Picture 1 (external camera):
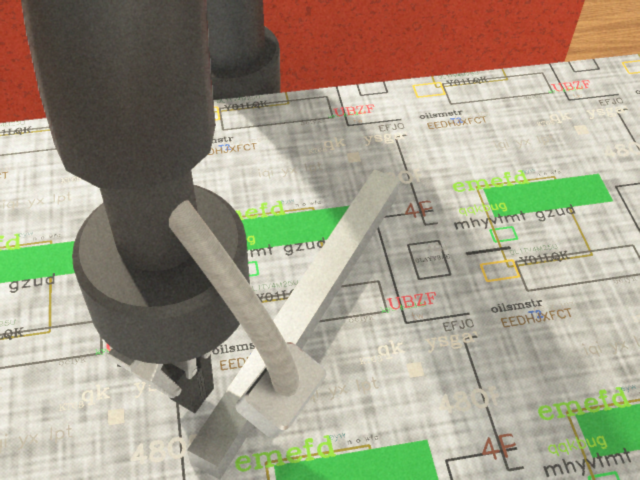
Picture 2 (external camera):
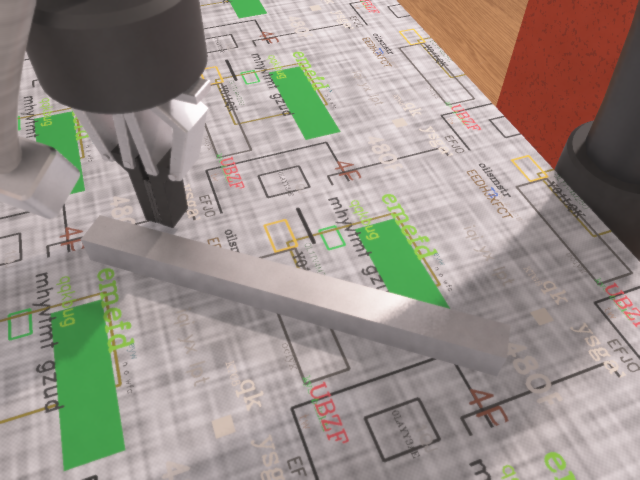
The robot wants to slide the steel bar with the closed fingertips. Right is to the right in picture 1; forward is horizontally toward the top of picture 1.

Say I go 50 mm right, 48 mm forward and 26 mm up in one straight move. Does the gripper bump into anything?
No.
